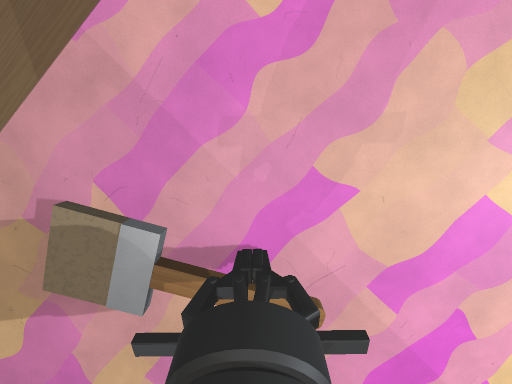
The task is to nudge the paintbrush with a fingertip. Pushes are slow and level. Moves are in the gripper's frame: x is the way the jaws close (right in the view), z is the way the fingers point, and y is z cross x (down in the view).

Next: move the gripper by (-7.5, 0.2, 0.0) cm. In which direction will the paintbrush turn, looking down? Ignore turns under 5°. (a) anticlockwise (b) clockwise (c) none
c

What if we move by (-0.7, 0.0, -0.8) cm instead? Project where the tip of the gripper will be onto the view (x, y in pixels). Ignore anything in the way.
(242, 262)

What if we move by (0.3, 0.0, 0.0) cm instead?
(257, 256)
